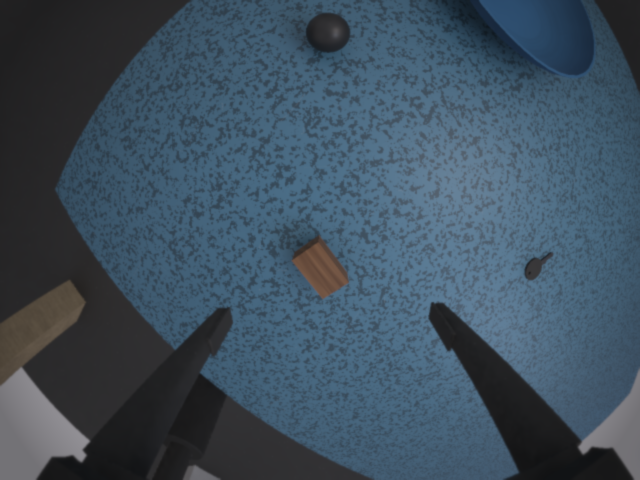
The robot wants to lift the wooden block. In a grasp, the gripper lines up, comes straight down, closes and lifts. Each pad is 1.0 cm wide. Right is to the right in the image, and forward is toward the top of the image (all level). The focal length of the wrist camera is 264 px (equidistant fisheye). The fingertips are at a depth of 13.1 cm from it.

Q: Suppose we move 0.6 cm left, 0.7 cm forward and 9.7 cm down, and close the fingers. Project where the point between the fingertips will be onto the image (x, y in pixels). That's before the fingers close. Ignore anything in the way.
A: (322, 246)

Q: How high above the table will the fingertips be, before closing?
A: 1.2 cm

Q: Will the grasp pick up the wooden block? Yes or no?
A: No

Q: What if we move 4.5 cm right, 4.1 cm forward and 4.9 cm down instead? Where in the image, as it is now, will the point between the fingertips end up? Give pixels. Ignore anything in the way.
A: (399, 219)

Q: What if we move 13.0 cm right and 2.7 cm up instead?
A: (556, 323)

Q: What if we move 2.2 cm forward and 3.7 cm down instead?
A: (330, 251)

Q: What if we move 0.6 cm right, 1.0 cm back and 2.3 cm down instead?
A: (340, 309)
